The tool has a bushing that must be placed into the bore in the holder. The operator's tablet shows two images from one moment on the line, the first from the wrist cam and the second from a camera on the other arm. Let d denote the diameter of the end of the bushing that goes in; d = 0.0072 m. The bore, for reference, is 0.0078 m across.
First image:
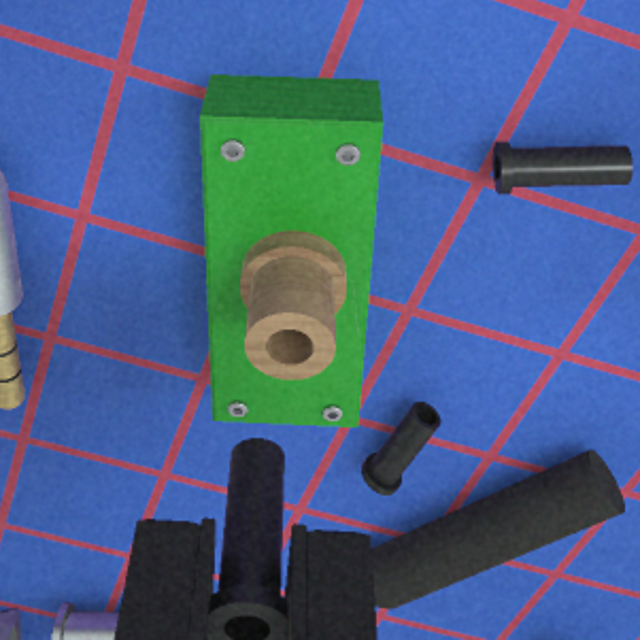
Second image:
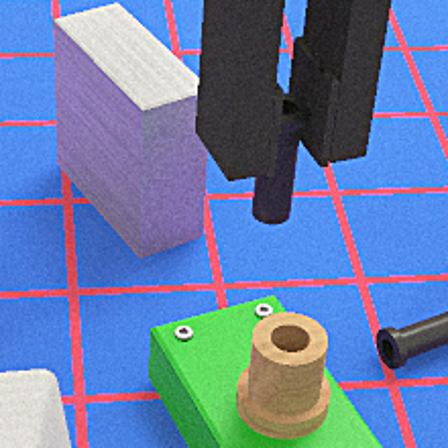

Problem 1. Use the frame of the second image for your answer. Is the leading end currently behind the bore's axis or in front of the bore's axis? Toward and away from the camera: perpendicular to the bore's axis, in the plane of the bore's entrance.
Behind

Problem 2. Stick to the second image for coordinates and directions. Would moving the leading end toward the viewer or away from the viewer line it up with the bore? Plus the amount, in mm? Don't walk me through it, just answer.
Toward, 4.1 mm

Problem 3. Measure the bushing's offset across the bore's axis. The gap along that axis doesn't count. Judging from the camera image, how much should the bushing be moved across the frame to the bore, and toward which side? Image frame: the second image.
6.3 mm toward the right
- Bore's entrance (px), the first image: (289, 347)
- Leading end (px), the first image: (257, 456)
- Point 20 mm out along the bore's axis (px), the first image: (284, 448)
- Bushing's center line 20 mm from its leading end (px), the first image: (248, 603)
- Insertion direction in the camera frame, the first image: [0.05, -0.51, 0.86]
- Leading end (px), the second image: (270, 212)
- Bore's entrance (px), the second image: (290, 338)
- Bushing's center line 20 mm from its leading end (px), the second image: (281, 121)
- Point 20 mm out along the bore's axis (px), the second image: (300, 260)
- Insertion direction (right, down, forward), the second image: [-0.06, 0.75, 0.66]
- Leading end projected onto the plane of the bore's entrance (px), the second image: (259, 320)
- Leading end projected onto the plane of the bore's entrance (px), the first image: (269, 315)
